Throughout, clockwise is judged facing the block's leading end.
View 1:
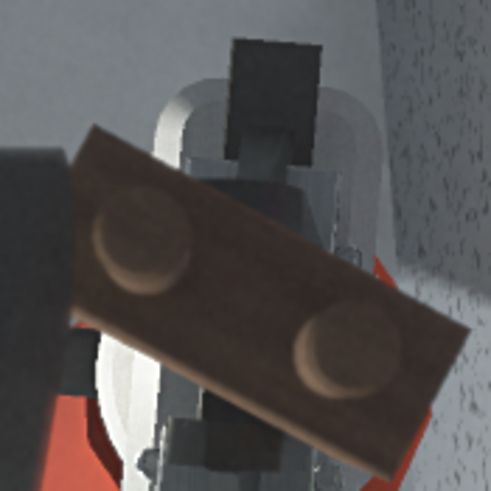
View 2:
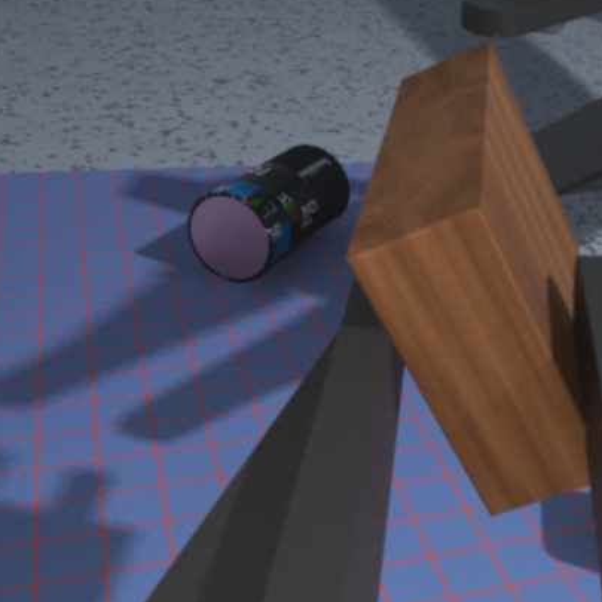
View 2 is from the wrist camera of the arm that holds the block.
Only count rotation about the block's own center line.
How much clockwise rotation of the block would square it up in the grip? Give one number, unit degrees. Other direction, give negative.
-23.4
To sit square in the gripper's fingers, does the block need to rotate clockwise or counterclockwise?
counterclockwise
